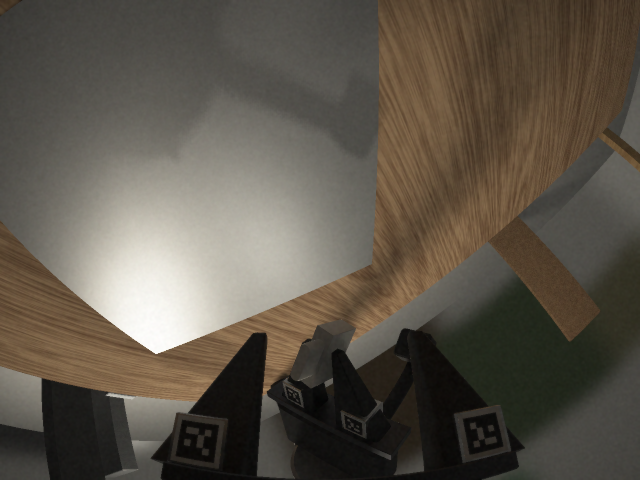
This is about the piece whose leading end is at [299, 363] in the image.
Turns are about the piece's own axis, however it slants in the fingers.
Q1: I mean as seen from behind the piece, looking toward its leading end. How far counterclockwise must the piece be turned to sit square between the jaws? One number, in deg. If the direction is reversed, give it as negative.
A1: -16
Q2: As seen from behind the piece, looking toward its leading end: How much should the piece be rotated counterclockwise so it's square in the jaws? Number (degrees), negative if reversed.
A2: -16
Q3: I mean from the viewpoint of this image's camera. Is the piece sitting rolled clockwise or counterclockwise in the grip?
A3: clockwise
